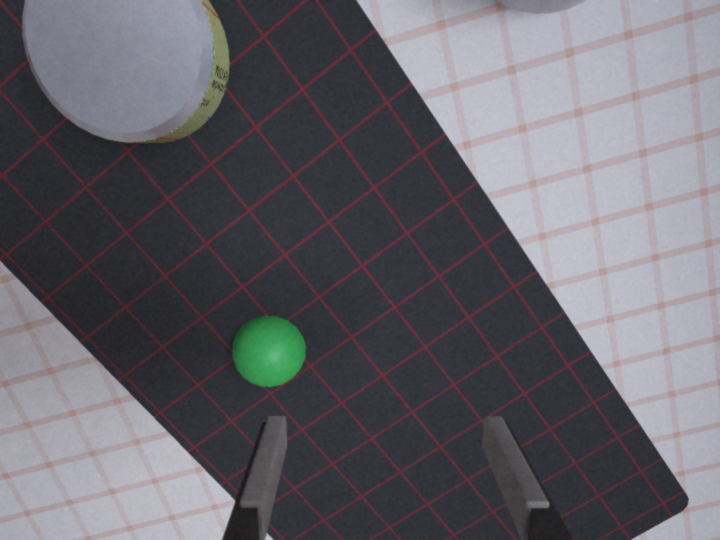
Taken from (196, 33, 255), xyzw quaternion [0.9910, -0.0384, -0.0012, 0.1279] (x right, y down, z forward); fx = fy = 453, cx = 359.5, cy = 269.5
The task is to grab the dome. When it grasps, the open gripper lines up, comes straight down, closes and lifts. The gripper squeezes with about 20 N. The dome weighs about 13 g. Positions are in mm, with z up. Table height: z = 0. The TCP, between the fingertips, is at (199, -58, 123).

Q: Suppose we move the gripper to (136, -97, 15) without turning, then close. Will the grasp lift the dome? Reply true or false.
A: false

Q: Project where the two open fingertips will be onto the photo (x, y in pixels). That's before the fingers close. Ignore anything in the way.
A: (215, 387) and (326, 387)

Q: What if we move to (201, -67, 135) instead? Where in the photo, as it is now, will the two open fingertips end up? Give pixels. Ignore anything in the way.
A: (293, 479) and (502, 479)

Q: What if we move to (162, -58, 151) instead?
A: (140, 501) and (378, 501)

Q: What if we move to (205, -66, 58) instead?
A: (323, 363) and (460, 363)

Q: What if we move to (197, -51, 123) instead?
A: (279, 414) and (477, 415)

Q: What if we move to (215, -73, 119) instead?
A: (341, 459) and (527, 459)

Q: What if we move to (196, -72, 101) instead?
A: (292, 429) and (460, 430)

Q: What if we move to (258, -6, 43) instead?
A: (424, 226) and (561, 227)
